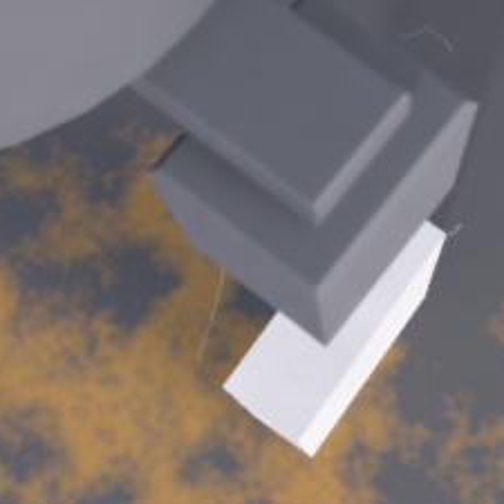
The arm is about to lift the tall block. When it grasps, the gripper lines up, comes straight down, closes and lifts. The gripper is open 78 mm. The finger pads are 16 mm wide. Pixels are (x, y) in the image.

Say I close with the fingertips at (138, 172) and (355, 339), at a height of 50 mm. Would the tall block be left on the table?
Yes
